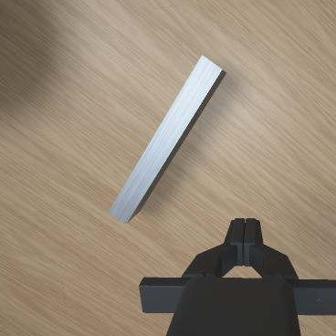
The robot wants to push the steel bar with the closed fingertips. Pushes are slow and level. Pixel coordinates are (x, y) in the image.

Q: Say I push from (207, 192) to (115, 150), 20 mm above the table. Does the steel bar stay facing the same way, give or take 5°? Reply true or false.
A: false
